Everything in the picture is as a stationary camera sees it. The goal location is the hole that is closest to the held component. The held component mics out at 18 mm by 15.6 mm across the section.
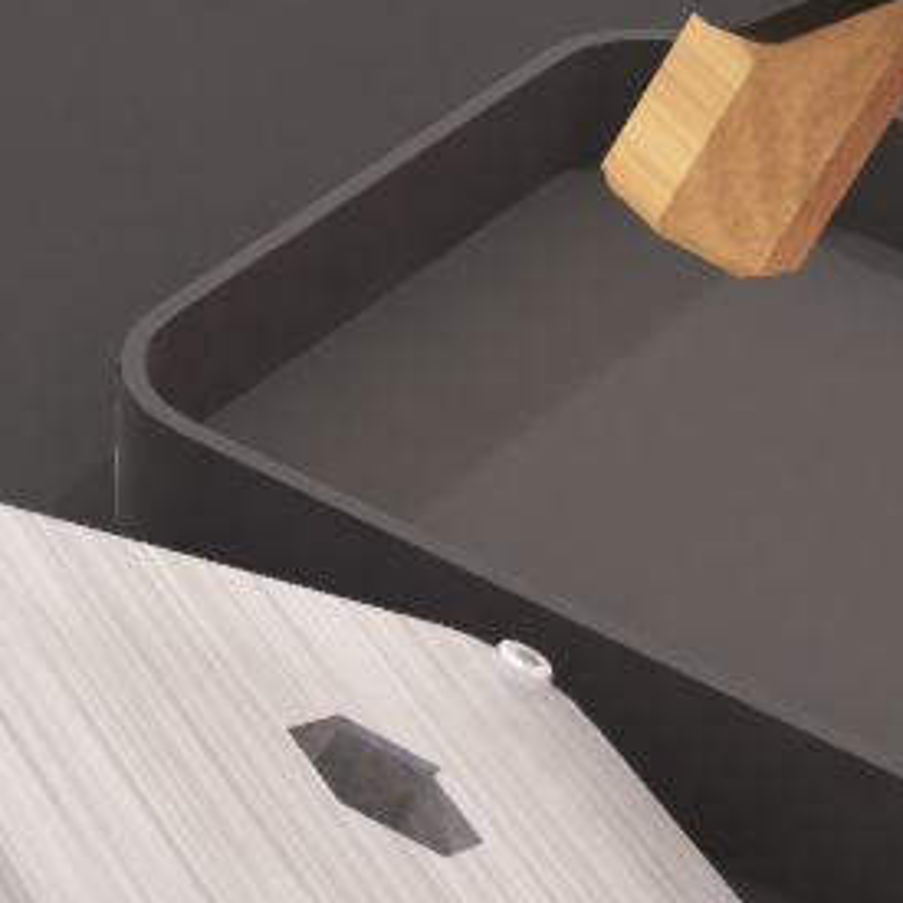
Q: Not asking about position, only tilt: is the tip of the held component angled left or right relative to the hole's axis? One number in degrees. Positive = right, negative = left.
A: 0
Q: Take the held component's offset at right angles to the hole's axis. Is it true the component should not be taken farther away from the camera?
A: No
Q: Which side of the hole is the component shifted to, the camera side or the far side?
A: The camera side, 4.3 mm.
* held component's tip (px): (692, 230)
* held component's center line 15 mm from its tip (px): (789, 71)
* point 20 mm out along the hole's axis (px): (511, 593)
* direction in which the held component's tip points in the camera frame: [-0.47, 0.84, 0.27]
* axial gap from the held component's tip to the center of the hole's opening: 55.3 mm
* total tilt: 0°
